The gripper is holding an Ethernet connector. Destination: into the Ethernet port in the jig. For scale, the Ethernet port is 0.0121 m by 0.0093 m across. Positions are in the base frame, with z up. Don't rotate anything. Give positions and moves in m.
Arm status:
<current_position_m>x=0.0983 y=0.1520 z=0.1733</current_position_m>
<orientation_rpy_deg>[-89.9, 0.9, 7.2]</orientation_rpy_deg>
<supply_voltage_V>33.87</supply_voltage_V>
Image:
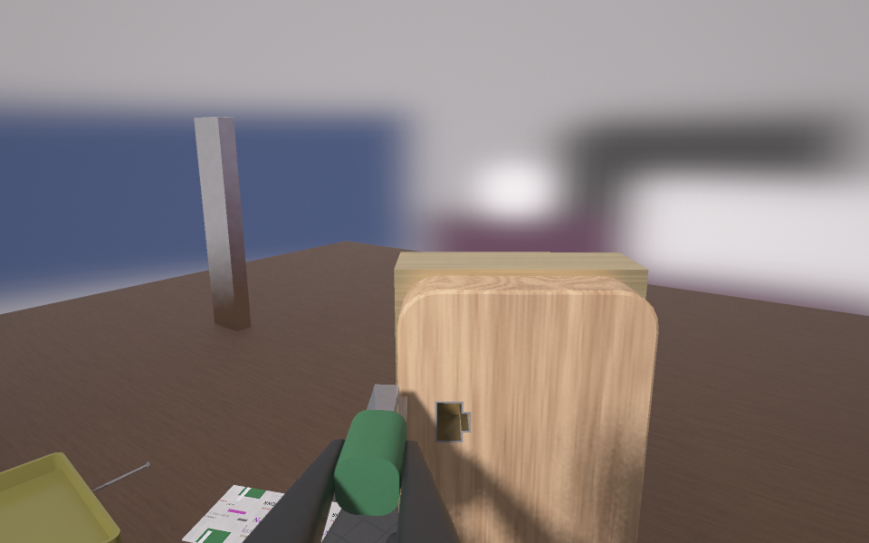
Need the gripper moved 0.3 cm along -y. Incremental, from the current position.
x=0.0000 y=-0.0030 z=0.0000
